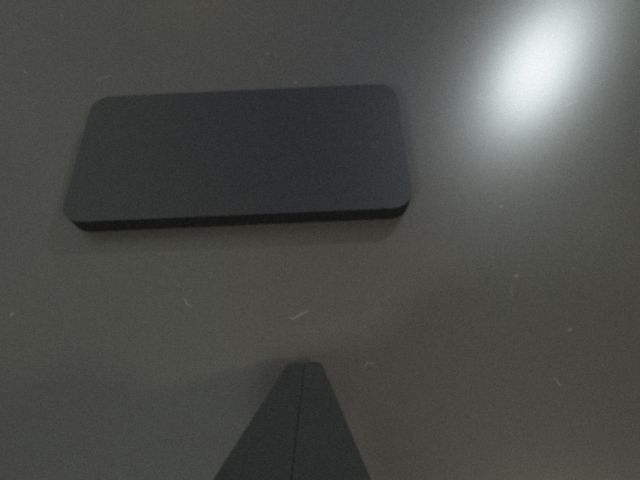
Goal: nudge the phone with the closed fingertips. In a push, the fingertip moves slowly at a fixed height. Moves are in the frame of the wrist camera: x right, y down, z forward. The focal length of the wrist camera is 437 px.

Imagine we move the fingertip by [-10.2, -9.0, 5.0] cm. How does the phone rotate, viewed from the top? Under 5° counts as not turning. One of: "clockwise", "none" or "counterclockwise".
clockwise

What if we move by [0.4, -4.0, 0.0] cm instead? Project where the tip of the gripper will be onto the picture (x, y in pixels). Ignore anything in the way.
[315, 259]
